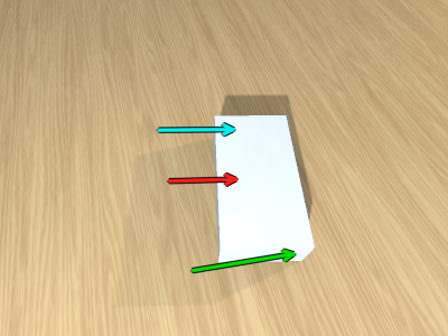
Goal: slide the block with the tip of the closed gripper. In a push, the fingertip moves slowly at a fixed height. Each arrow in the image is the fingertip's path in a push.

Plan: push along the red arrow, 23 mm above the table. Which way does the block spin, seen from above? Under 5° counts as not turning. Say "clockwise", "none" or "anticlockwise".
none
